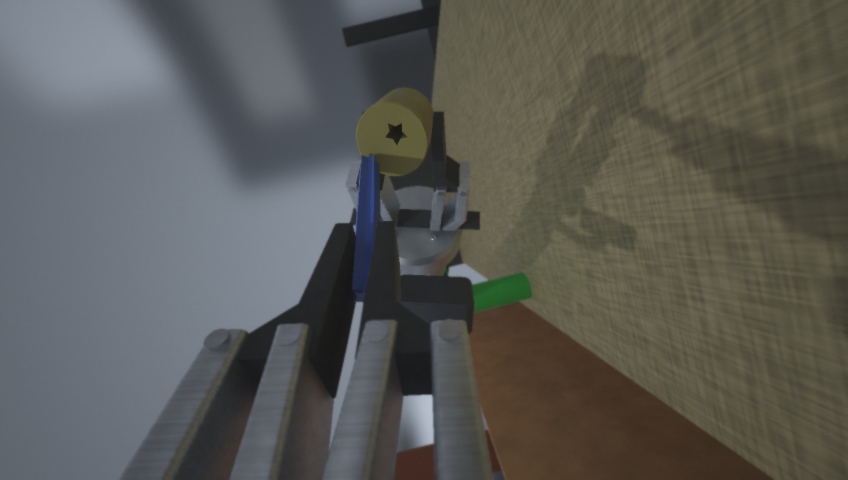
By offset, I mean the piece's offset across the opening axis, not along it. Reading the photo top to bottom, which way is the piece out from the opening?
Toward the bottom
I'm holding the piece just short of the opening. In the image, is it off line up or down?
down
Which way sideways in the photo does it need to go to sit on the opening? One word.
right
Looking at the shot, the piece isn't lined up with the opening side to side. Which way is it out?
Left
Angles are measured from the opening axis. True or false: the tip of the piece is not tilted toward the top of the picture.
False
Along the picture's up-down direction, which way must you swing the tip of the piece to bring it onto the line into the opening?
Downward
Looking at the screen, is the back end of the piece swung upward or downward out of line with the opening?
downward
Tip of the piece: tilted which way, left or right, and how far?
13° to the left
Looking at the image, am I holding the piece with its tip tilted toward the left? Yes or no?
Yes
